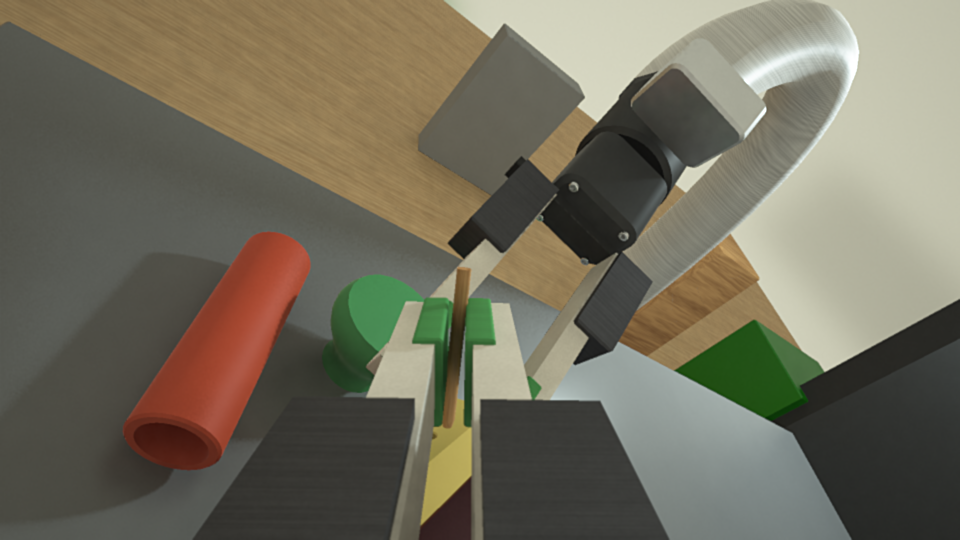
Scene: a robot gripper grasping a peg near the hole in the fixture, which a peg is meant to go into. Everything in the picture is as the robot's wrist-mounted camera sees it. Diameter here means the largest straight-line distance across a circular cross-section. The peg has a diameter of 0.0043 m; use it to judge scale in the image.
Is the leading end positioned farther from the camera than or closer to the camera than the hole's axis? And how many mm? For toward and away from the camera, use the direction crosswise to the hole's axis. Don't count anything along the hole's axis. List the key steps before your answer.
Leading end at (447, 426), hole at (429, 435)
Gap along the axis ≈ 5.0 mm
Pushed straight in, it lands at (447, 440)
Its miss has a component of 5.7 px closer to the camera
Scale that way ≈ 1.7 px/mm
Offset = 5.7 / 1.7 = 3.4 mm
Answer: Closer, 3.4 mm
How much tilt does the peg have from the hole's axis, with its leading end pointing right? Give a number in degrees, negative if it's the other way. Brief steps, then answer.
Leading end at (447, 426)
50 mm back along its center line: (464, 269)
If it were straight, that would be at (448, 269)
The difference has a component of 15.5 px right
At about 3.45 px/mm, that's 15.5 / 3.45 = 4.5 mm
Its tail end leans asin(4.5 / 50) = 5° that way, so its leading end points left
Answer: -5
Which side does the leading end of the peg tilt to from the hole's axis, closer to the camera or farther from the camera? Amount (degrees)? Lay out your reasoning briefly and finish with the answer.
If it were straight, the peg would be seen about 60° from end-on
It's seen about 62° from end-on
Its tail end leans 62 - 60 = 2° farther from the camera, so its leading end points closer to the camera
Answer: Closer, 2°
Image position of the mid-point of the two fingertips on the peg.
(457, 334)
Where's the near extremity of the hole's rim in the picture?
(429, 439)
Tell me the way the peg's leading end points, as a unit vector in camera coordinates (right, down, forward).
[-0.11, 0.97, 0.20]
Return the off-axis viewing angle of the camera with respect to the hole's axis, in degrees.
60°
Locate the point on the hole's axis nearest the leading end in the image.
(429, 421)
